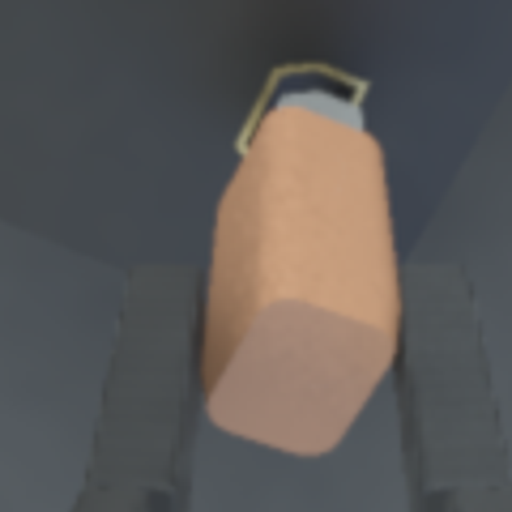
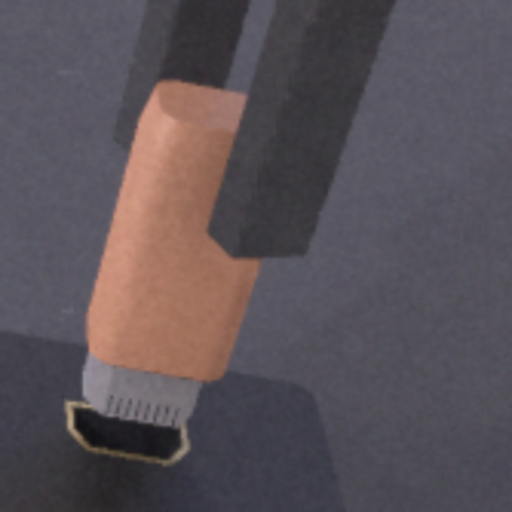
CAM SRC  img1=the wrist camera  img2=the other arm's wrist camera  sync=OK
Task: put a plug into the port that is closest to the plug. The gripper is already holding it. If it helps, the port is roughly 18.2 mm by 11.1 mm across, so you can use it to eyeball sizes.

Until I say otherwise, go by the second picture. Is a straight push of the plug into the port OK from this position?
Yes. It's lined up and straight, so guide it straight in.
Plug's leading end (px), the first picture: (298, 145)
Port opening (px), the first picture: (297, 124)
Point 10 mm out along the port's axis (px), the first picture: (297, 158)
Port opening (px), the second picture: (127, 434)
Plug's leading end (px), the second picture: (136, 403)
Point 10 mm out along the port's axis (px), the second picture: (142, 383)
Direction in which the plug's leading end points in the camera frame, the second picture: [-0.18, 0.82, 0.54]
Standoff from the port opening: 6.0 mm
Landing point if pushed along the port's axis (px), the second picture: (128, 433)
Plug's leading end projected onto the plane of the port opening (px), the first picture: (298, 125)

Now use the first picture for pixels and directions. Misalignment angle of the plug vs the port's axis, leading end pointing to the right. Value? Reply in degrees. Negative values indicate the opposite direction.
0
